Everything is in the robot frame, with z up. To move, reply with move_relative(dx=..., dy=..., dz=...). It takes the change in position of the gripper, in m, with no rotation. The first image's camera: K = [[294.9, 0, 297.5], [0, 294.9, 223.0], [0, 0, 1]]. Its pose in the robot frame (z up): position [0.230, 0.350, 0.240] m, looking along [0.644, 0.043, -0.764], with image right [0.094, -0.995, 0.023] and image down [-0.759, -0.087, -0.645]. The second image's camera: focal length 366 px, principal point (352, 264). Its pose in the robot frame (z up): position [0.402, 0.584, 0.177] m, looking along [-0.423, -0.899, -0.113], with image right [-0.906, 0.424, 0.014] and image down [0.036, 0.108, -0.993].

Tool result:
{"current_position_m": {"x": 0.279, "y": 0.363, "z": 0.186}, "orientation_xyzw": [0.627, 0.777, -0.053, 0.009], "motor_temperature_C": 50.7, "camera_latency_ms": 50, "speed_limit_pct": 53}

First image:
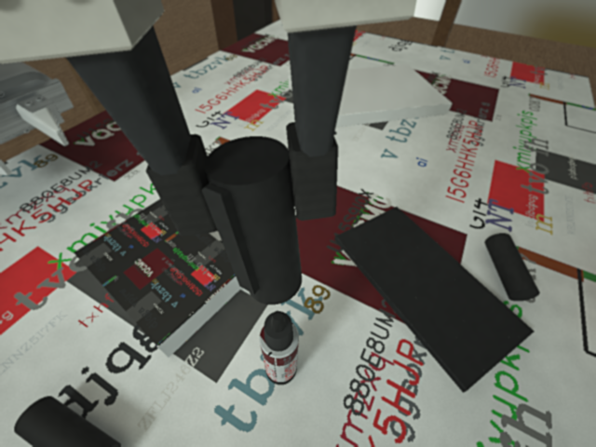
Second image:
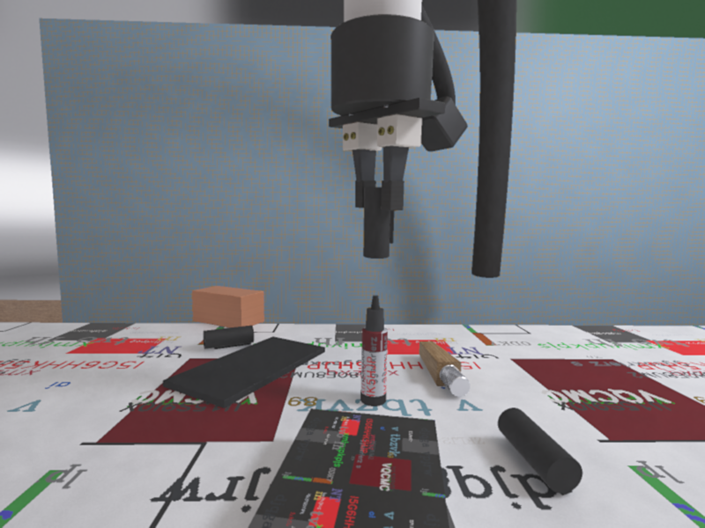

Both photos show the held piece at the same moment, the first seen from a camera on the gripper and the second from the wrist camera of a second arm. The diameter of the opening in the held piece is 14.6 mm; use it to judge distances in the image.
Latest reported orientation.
[0.627, 0.777, -0.053, 0.009]
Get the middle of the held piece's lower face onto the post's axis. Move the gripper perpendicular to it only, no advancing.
move_relative(dx=0.000, dy=0.000, dz=0.000)
